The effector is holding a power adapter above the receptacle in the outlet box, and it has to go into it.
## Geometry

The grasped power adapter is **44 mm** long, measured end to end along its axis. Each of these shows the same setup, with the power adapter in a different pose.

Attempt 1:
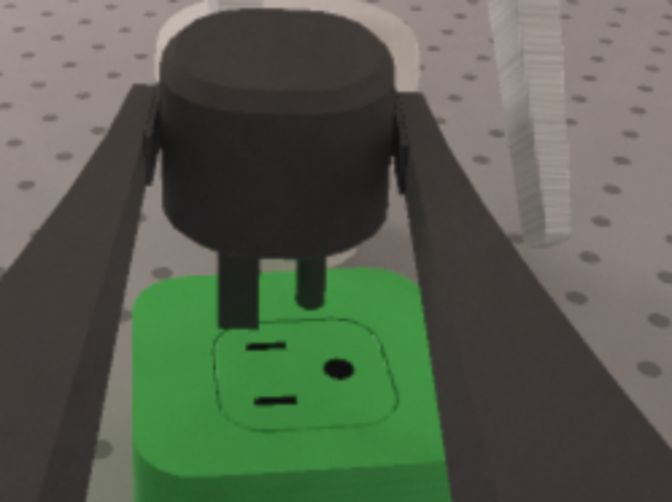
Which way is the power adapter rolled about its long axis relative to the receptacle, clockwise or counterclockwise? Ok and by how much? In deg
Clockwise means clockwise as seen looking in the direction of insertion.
7.8° clockwise

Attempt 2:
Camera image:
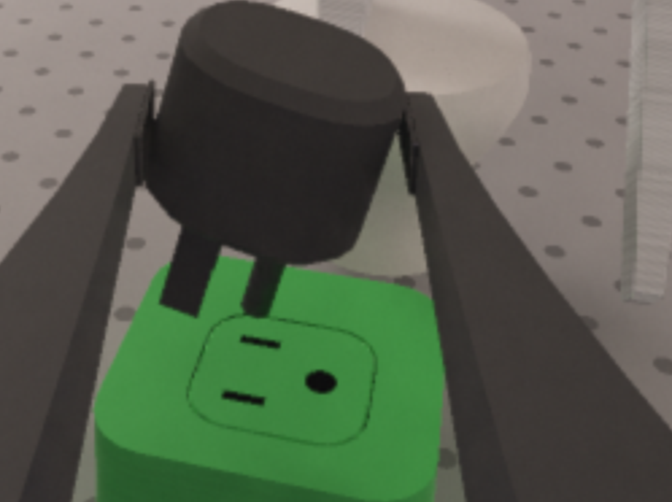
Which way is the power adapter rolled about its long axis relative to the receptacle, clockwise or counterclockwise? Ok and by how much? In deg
2.2° counterclockwise

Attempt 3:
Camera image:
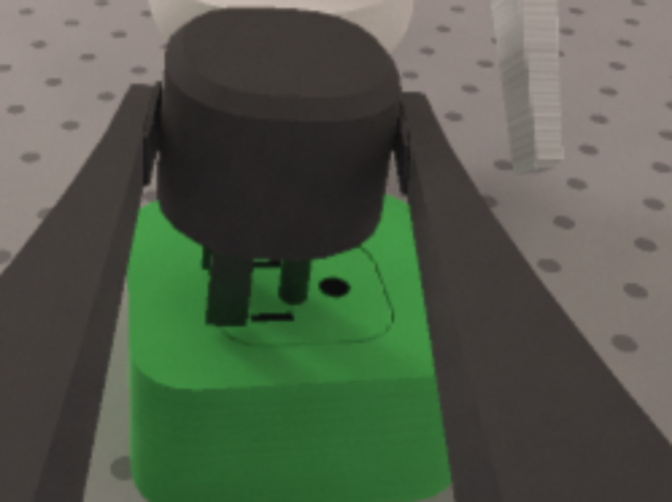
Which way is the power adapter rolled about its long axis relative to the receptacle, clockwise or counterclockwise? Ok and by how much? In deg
1.9° clockwise

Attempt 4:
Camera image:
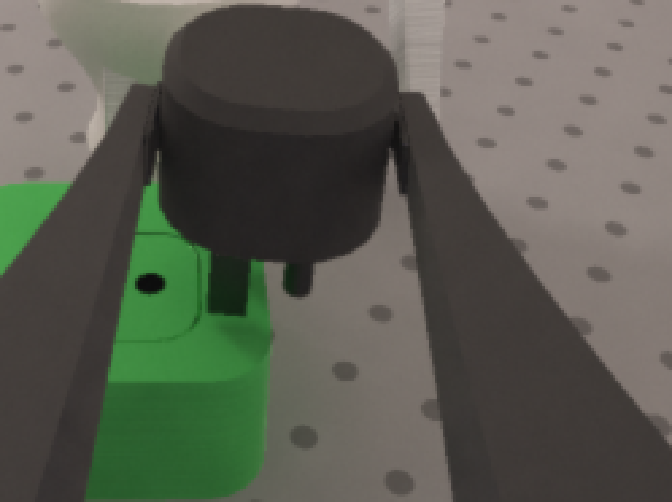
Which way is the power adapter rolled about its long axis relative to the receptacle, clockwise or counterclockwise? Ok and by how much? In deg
5.4° clockwise

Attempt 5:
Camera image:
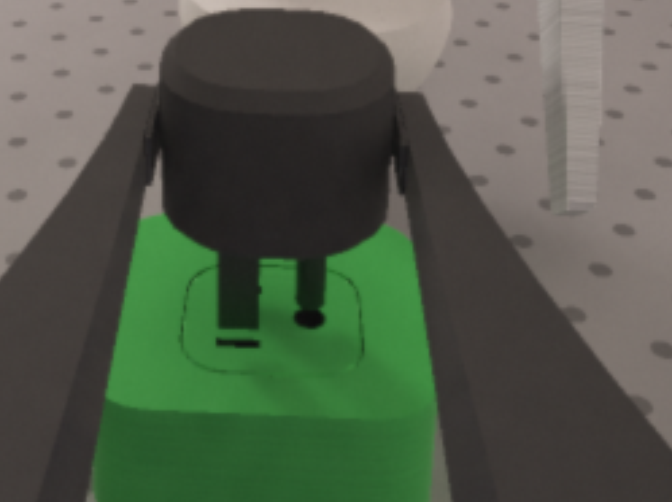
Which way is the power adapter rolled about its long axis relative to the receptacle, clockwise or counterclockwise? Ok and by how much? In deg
0.0°

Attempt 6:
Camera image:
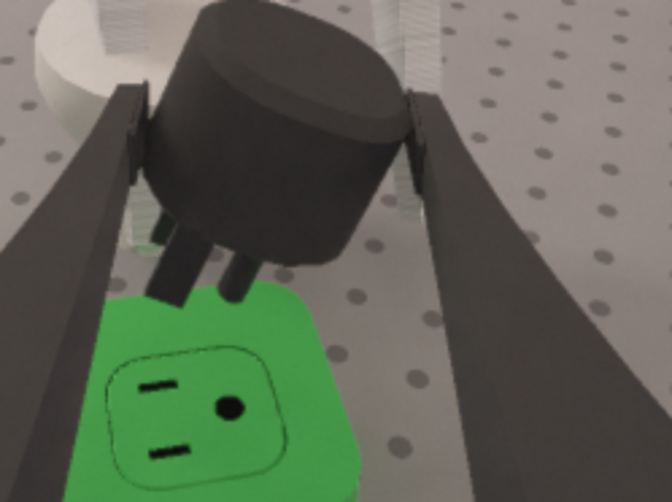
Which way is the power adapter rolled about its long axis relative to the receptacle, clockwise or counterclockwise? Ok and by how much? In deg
12.6° clockwise

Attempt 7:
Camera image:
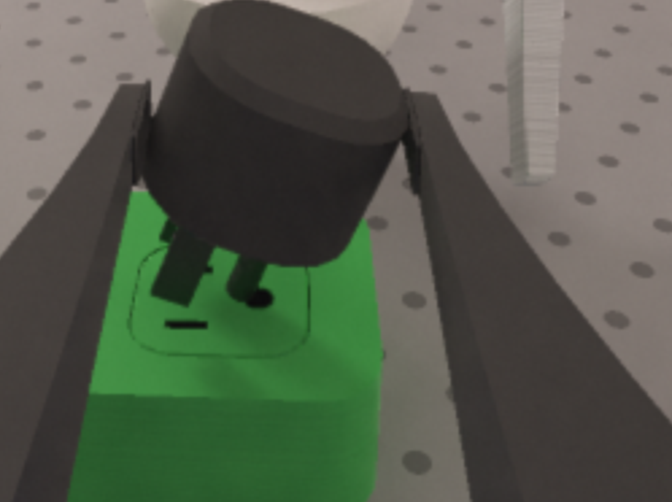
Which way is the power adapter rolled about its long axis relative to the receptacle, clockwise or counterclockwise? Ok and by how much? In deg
0.0°

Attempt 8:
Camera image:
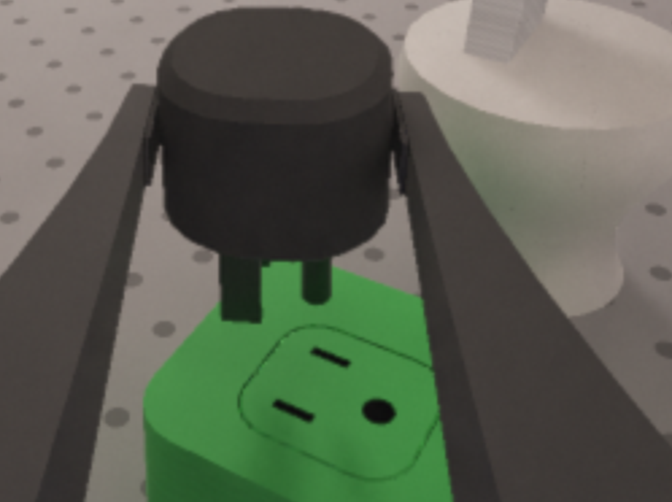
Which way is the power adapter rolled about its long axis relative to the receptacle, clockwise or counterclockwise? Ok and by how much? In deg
22.8° counterclockwise
